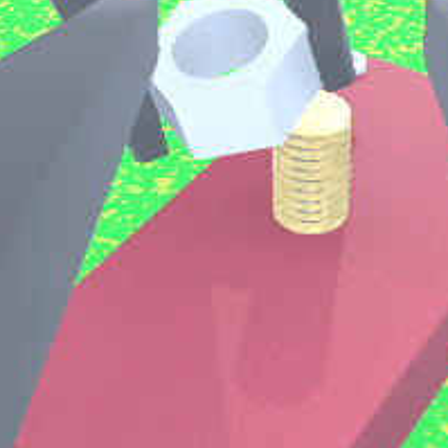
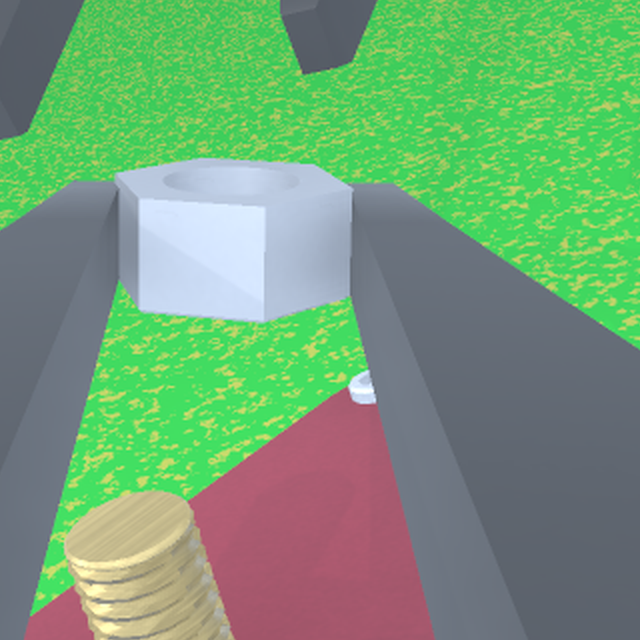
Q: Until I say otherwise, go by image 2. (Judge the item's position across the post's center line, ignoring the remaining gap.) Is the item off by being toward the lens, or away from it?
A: Away from the lens, 11.4 mm.
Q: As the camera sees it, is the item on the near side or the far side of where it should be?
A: the far side
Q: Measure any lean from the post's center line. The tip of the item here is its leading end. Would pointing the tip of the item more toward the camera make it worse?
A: Yes
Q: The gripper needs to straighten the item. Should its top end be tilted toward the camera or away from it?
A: toward
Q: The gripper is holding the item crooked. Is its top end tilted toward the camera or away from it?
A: away
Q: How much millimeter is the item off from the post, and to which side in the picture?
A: 15.3 mm to the right
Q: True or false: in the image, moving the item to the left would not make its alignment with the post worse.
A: True
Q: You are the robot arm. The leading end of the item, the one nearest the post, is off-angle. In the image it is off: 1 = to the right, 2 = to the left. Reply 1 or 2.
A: 2
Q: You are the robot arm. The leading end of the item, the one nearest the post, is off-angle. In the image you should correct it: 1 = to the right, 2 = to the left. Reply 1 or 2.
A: 1
